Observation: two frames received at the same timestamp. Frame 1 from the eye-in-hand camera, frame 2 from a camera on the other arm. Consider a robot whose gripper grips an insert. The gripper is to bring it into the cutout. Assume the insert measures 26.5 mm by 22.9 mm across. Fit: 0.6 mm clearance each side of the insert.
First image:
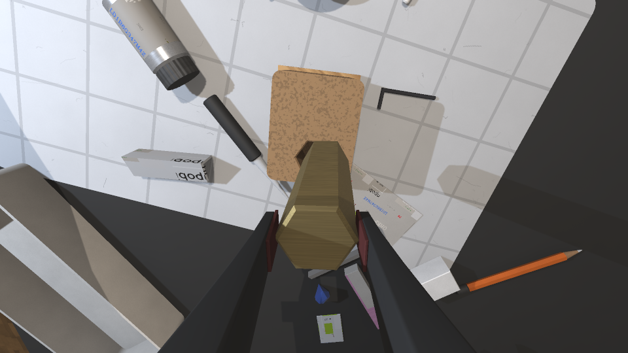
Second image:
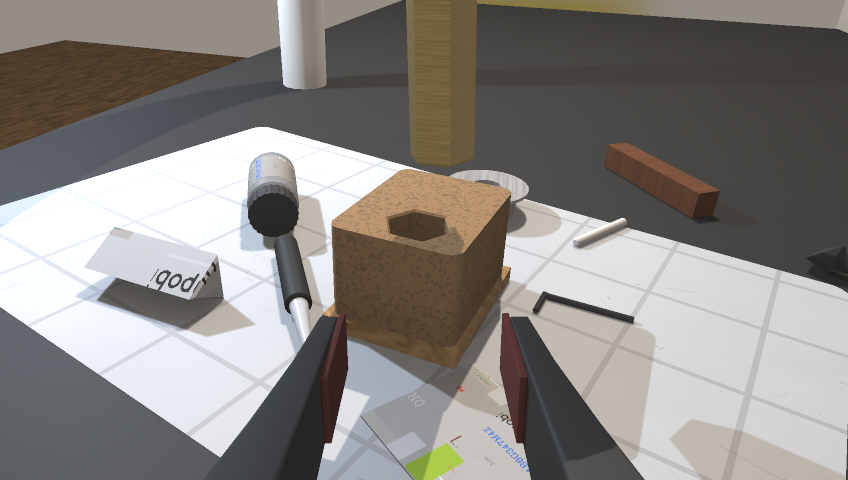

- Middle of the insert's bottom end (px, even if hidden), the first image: [325, 159]
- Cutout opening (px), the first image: [316, 159]
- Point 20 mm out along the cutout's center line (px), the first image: [315, 169]
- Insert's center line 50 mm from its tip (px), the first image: [321, 193]
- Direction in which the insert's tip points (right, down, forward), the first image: [0.06, -0.34, 0.94]
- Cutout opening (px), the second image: [418, 224]
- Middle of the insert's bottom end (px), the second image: [441, 158]
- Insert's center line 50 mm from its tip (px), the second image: [441, 27]
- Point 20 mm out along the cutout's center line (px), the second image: [420, 179]
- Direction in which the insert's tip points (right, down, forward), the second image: [0.02, 0.89, 0.45]
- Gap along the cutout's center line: 27.0 mm
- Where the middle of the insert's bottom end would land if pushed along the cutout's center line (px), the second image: [438, 218]
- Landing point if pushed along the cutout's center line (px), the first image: [324, 147]
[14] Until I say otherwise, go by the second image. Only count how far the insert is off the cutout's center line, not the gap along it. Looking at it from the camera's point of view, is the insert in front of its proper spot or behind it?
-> behind
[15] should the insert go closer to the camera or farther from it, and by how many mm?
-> closer to the camera, 6.7 mm
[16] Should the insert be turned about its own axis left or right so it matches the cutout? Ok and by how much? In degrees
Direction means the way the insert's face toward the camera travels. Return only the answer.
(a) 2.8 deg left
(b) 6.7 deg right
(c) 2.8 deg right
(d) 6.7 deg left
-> d
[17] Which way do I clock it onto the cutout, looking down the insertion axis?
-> Clockwise
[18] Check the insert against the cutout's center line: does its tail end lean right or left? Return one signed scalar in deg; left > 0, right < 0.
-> +3.2
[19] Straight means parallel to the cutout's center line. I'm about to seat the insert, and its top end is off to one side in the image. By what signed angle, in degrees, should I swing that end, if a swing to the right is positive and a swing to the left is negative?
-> 3.2°
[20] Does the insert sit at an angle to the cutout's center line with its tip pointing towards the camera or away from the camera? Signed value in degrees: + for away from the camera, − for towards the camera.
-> -1.4
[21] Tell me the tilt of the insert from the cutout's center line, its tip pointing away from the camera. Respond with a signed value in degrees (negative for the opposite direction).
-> -1.4
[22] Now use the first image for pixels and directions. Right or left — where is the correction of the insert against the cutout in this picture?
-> Left
